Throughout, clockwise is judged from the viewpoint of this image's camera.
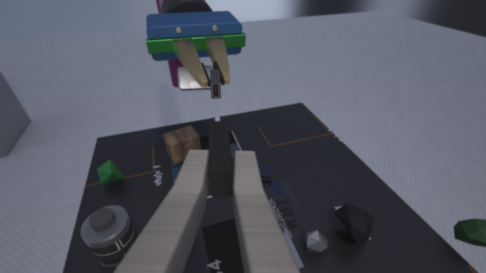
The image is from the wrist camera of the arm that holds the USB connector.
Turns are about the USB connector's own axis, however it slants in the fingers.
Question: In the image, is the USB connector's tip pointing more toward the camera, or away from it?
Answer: away
